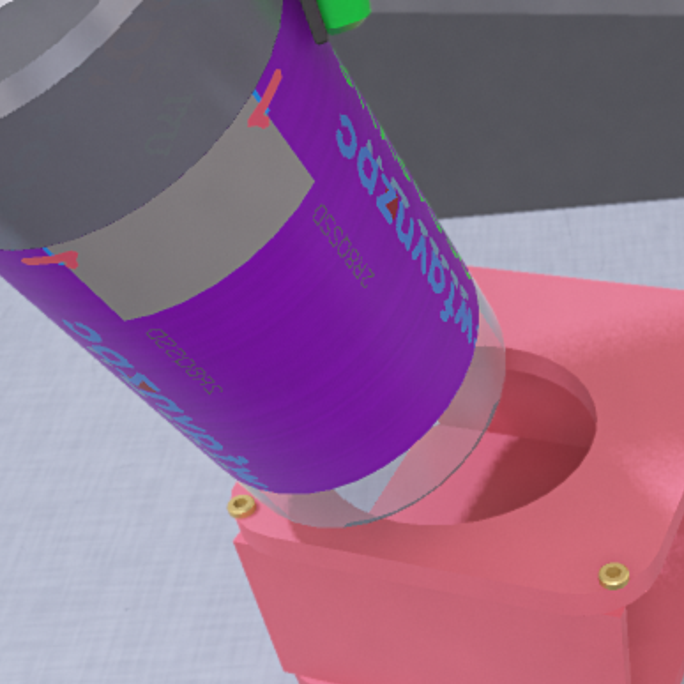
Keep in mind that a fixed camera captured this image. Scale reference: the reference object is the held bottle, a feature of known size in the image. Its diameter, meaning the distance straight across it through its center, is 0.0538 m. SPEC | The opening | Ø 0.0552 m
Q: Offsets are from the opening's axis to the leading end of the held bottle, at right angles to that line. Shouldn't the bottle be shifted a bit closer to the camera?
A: No
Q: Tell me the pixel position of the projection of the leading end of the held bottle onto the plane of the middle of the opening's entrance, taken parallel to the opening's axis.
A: (389, 476)
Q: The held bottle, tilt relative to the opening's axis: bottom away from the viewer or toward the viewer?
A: Away
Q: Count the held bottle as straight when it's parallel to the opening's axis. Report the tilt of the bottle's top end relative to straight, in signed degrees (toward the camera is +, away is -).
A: +15°
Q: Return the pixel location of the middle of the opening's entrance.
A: (457, 429)
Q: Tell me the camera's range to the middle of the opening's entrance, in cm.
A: 24.6 cm
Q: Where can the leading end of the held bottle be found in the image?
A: (369, 397)
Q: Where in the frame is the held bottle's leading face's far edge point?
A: (340, 299)
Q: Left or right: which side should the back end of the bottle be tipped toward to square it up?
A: Right
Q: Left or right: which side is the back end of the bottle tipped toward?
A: Left
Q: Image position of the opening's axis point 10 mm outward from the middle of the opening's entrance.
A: (449, 387)
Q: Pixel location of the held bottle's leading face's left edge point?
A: (249, 448)
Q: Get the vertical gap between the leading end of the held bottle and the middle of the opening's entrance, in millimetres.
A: 18.5 mm
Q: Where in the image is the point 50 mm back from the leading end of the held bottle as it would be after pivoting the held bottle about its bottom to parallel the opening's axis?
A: (302, 126)
